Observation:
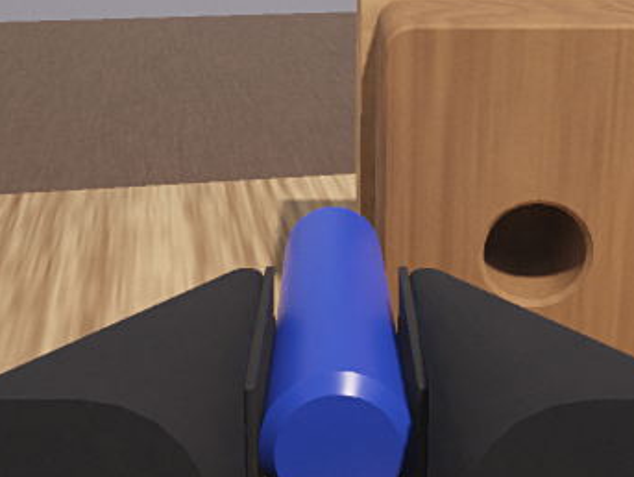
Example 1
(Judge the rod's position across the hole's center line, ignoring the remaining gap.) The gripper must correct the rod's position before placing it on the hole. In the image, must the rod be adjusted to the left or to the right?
To the right

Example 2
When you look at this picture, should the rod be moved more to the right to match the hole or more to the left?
right

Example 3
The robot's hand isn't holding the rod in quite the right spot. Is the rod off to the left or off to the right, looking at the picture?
It's off to the left.

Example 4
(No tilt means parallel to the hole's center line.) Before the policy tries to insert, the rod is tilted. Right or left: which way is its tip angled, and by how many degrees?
Left, 2 degrees

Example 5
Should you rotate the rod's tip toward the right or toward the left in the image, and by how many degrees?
Toward the right, 2°

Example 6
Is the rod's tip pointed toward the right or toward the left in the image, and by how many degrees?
Toward the left, 2°

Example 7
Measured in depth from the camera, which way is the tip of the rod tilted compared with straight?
Away from the camera

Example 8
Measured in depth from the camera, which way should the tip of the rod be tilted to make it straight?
Toward the camera

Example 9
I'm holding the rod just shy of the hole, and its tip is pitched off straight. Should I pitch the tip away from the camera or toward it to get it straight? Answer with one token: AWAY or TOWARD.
TOWARD

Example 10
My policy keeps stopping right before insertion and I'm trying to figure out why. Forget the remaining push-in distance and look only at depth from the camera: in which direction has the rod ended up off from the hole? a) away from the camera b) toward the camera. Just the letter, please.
b

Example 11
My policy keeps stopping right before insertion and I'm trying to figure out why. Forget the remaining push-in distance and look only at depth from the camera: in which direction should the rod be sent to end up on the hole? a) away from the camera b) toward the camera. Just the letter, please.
a

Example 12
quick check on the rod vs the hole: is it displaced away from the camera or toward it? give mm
toward the camera, 10.2 mm
